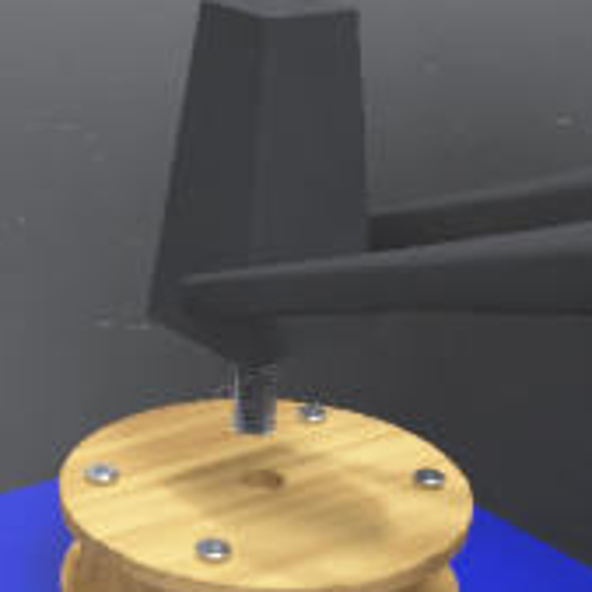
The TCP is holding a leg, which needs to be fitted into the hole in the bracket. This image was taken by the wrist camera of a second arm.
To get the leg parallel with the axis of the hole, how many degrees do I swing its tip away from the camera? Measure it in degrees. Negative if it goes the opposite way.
0
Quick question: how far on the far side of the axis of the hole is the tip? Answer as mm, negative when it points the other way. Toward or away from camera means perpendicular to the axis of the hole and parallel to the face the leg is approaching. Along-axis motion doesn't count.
2.8
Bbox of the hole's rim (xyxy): [239, 469, 286, 490]
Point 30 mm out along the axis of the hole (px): x=273, y=324
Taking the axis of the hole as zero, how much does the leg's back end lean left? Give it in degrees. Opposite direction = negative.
0
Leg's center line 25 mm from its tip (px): x=261, y=296
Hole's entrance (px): x=263, y=479
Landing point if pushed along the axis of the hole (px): x=250, y=472
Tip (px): x=253, y=428
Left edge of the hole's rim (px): x=239, y=478
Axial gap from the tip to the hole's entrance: 8.9 mm
